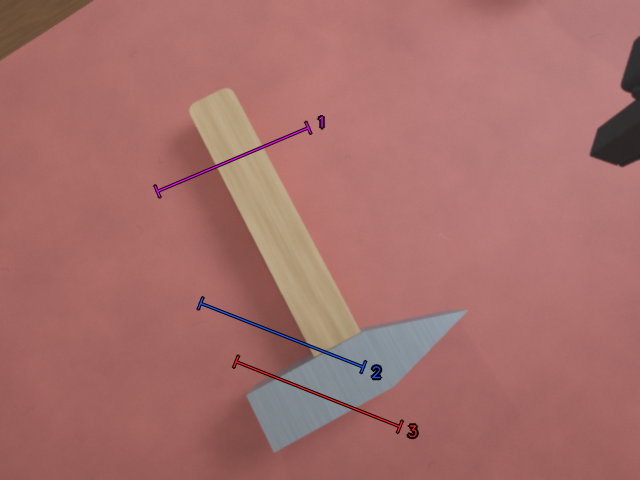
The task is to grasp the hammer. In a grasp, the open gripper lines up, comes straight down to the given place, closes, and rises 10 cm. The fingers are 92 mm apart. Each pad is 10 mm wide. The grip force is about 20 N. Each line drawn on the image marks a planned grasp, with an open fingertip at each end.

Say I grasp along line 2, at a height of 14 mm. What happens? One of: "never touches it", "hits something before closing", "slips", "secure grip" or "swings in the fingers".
hits something before closing
